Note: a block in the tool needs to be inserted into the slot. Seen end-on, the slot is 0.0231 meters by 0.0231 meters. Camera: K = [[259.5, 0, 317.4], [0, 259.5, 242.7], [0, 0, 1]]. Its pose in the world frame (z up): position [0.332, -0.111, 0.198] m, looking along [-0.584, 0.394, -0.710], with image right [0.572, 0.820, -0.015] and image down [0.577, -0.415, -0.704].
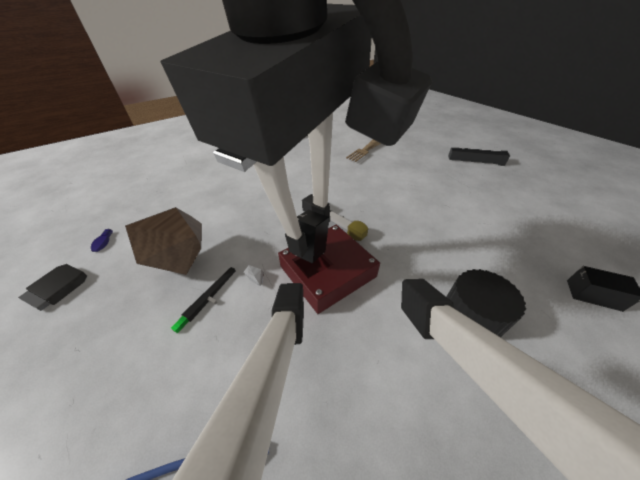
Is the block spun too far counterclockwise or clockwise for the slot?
Counterclockwise
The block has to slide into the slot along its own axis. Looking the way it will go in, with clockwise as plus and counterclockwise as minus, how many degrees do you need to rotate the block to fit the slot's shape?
+23°
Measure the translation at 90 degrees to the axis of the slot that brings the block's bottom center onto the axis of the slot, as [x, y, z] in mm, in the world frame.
[5.1, 0.1, 0.0]
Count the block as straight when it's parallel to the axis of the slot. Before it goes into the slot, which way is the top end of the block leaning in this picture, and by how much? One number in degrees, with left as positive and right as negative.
-6°
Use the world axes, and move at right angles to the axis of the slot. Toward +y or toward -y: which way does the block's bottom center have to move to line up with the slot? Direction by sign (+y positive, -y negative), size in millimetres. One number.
0.1
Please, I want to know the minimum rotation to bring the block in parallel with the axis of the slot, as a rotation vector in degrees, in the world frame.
[12, 7, 0]
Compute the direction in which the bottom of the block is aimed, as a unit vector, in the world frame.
[0.12, -0.20, -0.97]
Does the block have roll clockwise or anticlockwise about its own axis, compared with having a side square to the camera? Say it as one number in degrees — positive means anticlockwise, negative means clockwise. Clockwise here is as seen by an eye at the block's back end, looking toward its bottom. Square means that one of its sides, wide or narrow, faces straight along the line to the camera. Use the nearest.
-31
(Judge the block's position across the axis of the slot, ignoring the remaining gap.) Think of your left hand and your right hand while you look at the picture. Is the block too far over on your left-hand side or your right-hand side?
It's too far over on the left-hand side.
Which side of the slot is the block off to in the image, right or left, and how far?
Left, 2.8 mm
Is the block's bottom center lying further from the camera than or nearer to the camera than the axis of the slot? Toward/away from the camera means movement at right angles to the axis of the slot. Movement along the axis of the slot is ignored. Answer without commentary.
Further
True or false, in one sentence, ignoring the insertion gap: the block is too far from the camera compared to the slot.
True, it is too far from the camera.
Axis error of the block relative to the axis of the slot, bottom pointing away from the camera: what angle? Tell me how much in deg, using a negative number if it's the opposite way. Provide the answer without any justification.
-12
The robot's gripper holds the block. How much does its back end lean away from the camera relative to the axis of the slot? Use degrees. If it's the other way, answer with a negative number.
12
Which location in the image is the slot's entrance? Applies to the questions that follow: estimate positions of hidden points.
(312, 261)
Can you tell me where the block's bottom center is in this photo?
(309, 253)
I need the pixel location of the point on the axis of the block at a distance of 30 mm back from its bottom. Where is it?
(311, 223)
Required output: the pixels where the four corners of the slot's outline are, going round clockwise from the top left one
(294, 259), (315, 248), (330, 264), (308, 276)
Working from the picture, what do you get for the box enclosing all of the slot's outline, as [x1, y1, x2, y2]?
[294, 248, 330, 276]
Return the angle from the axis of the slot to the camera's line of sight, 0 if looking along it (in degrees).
41°
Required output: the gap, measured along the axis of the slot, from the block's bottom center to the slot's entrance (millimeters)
6.8 mm
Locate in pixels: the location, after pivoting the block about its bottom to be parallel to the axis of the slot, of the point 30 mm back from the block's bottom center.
(307, 228)
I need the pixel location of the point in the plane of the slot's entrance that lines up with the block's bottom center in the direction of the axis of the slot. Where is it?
(309, 258)
